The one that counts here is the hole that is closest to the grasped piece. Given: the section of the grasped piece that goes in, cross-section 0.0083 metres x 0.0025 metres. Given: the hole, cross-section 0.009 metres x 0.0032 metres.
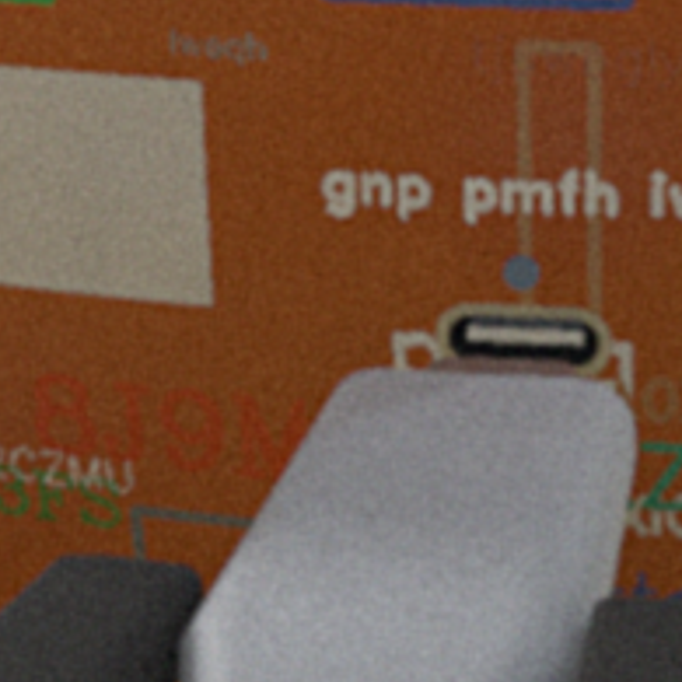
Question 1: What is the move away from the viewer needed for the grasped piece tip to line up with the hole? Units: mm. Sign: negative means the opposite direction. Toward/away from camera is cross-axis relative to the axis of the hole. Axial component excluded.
1.7
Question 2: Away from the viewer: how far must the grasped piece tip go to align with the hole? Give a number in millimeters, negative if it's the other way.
1.7
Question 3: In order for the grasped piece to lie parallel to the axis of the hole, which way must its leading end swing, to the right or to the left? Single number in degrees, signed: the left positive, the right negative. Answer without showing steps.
1
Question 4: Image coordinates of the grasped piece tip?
(503, 379)
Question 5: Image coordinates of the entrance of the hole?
(523, 340)
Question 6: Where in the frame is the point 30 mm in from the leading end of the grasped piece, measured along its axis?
(388, 675)
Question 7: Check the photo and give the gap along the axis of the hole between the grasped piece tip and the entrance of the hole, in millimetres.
9.6 mm
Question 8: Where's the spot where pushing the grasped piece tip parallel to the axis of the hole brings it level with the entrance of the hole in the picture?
(525, 313)
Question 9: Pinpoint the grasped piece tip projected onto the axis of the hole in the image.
(501, 408)
